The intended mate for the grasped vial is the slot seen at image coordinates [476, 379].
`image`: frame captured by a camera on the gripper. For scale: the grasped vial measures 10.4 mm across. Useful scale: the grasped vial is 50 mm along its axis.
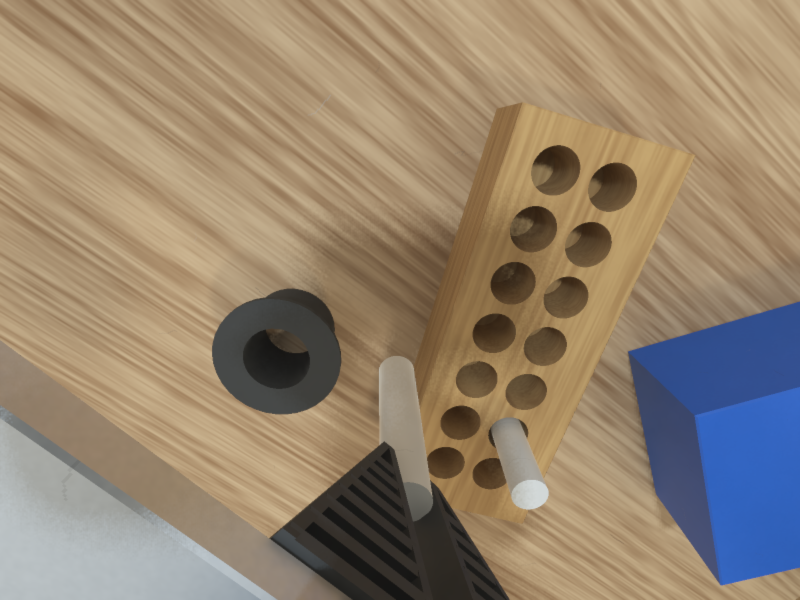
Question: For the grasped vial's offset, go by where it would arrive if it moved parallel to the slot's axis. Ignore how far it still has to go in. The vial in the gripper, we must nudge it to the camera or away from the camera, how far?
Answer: Away from the camera, 13.2 mm.
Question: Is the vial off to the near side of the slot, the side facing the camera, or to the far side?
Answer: near
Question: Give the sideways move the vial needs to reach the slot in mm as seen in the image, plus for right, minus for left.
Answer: +24.0 mm
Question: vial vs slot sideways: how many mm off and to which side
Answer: 24.0 mm, left
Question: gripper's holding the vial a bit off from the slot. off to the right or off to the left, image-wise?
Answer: to the left
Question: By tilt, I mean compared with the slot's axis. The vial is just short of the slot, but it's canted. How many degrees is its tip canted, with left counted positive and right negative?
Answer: +2°
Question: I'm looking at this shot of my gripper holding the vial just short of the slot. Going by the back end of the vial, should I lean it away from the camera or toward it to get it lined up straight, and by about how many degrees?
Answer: Toward the camera, 3°
